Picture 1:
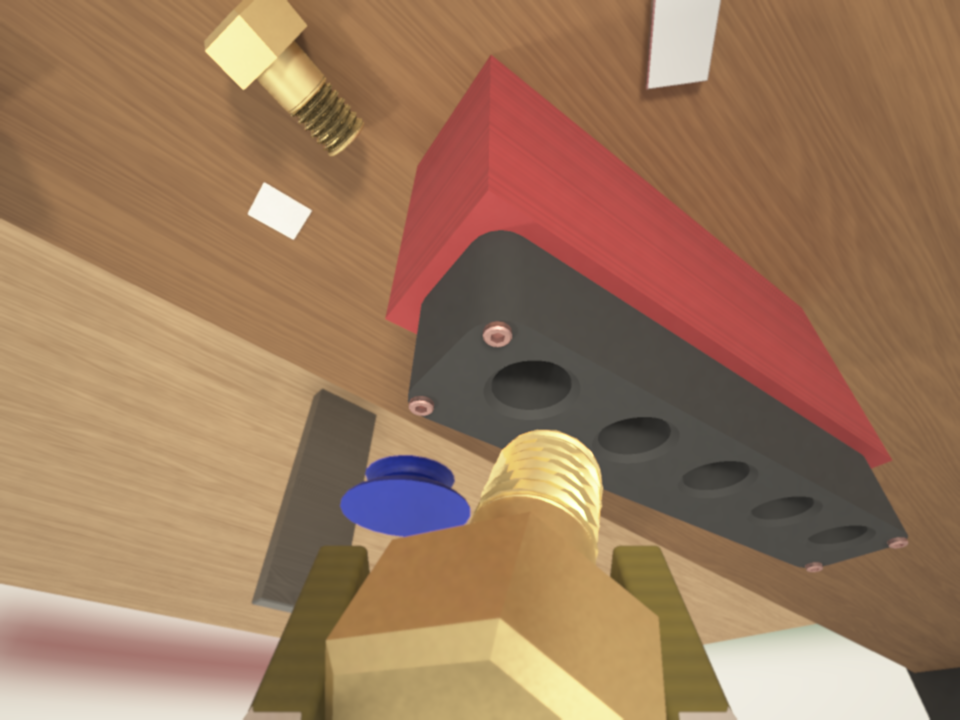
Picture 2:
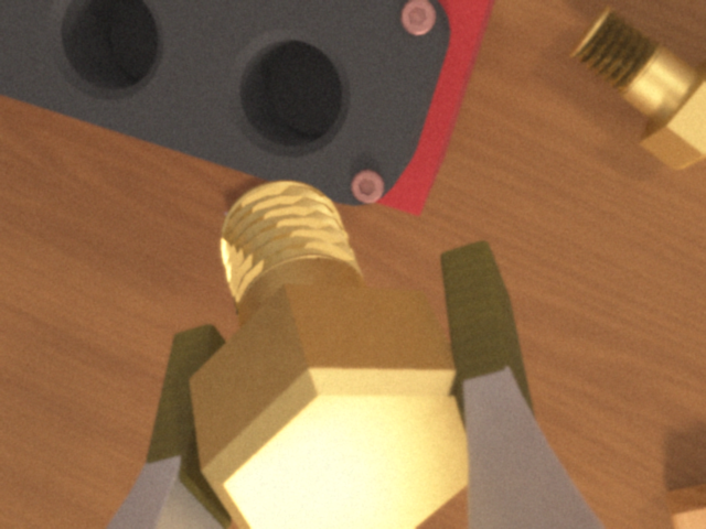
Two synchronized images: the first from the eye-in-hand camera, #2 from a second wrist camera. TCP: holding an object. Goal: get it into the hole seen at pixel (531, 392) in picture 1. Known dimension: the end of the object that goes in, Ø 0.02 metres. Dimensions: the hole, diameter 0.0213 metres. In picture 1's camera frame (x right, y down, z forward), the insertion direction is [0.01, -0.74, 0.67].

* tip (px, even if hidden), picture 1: (548, 475)
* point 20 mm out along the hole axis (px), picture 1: (535, 459)
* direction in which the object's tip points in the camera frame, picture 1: [0.24, -0.31, 0.92]
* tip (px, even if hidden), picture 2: (279, 228)
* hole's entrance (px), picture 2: (288, 94)
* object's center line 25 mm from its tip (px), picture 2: (309, 326)
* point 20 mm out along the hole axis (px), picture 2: (261, 102)
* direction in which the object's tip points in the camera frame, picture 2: [-0.24, -0.59, 0.77]
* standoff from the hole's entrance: 35.3 mm
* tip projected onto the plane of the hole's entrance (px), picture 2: (322, 190)
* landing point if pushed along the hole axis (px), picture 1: (538, 338)
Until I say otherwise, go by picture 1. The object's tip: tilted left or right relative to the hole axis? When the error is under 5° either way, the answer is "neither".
right
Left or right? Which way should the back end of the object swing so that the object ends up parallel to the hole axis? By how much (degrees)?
11° right
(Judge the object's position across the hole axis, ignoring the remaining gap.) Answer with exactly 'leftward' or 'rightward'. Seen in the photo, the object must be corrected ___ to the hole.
leftward
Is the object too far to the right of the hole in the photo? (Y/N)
Y
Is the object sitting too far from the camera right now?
No
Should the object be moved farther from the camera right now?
Yes
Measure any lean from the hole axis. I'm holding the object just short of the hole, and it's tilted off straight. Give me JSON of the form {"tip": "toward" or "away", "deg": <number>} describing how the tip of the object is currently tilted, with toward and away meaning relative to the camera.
{"tip": "away", "deg": 30}
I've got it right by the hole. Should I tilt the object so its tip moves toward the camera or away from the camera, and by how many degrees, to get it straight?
Tip toward the camera, 30°
